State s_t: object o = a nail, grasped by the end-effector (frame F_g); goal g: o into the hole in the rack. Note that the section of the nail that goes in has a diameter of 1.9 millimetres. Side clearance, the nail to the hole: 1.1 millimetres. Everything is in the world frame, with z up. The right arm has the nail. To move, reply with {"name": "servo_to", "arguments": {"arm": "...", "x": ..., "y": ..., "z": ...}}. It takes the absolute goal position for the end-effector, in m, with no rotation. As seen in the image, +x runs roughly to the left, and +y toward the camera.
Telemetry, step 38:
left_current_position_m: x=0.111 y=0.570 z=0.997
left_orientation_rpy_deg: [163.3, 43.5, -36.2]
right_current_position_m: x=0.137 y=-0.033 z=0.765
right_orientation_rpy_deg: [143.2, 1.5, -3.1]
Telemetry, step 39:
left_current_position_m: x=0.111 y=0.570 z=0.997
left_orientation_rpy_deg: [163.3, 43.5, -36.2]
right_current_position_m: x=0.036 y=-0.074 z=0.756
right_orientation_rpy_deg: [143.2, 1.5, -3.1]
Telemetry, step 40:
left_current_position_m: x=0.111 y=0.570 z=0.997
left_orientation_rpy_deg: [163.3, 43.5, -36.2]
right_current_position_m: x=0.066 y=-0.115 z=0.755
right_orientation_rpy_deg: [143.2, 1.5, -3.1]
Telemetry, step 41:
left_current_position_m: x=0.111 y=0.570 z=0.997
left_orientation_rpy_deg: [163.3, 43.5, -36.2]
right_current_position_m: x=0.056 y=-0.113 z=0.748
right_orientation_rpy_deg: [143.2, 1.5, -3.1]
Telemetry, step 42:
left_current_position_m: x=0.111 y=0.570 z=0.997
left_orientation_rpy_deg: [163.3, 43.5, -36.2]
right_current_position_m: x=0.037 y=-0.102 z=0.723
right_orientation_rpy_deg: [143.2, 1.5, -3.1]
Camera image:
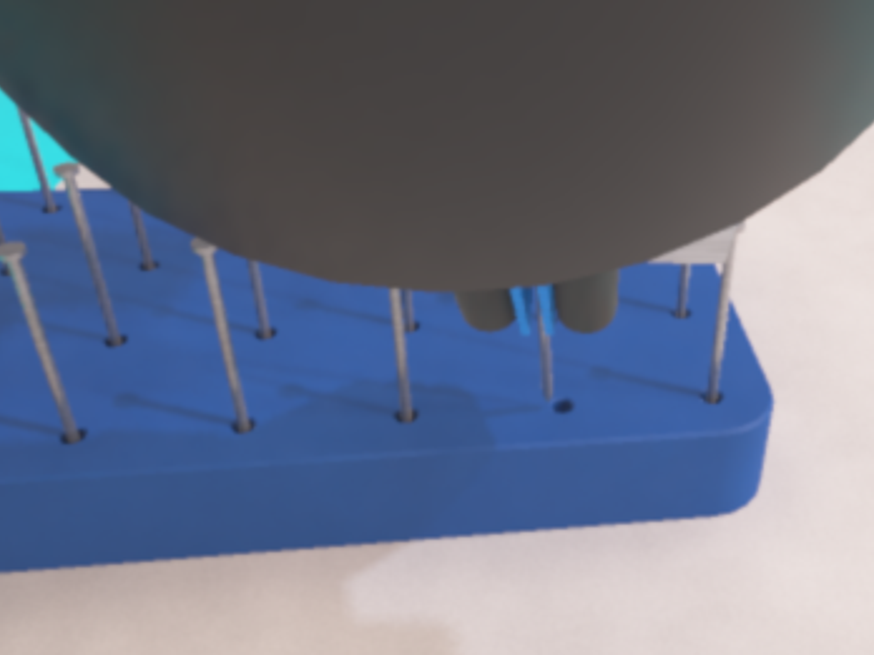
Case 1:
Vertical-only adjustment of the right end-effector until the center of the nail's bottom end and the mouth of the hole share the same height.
{"name": "servo_to", "arguments": {"arm": "right", "x": 0.037, "y": -0.102, "z": 0.722}}
